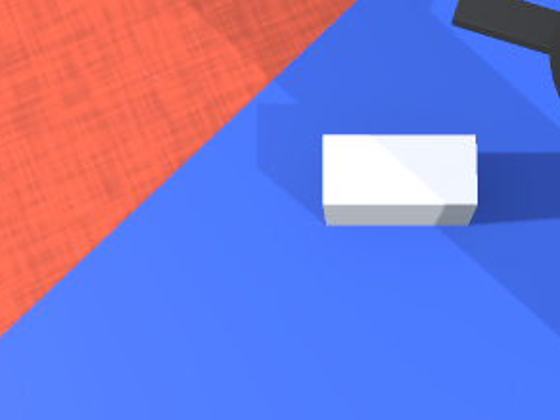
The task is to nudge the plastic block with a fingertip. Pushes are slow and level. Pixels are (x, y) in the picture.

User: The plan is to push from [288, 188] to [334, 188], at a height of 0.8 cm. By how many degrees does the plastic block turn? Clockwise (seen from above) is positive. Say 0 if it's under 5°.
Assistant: 0

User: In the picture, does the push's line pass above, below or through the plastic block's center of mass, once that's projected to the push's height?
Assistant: Through it

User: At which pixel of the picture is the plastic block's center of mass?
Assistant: [398, 182]

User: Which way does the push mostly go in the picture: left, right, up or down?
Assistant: right
